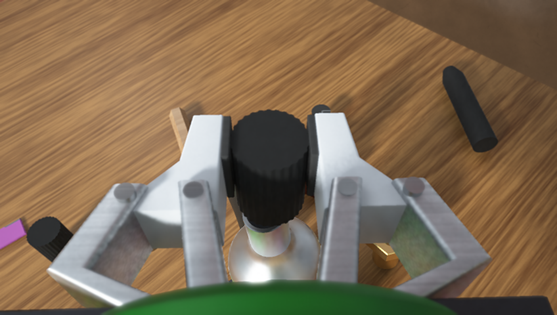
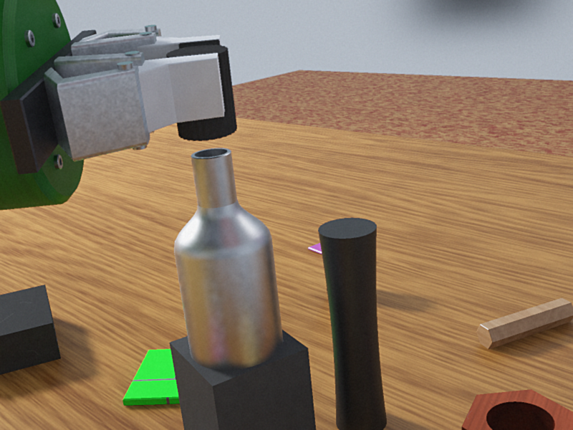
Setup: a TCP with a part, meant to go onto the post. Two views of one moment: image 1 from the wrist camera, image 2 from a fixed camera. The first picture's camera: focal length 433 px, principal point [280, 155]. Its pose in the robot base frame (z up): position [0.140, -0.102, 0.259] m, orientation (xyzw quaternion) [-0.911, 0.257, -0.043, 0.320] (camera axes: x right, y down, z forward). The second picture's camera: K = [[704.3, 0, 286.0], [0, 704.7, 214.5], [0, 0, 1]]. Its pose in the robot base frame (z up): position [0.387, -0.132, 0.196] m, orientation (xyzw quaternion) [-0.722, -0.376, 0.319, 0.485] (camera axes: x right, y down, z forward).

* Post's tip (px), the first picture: [264, 212]
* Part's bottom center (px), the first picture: [270, 197]
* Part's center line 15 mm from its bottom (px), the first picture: [270, 168]
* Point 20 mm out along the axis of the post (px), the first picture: [256, 176]
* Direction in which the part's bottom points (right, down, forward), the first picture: [-0.01, 0.62, 0.79]
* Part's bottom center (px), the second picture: [207, 131]
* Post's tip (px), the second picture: [210, 152]
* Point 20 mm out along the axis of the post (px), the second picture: [203, 97]
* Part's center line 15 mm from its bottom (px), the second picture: [202, 89]
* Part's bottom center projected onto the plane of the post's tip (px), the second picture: [211, 154]
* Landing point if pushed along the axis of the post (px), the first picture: [273, 210]

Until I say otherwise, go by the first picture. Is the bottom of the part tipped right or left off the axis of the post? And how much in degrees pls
5 degrees left

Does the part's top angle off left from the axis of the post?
No

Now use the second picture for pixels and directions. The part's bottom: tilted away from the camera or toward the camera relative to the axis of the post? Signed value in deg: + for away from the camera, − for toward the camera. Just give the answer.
5

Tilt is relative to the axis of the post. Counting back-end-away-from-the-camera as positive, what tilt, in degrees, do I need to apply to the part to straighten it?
5 degrees
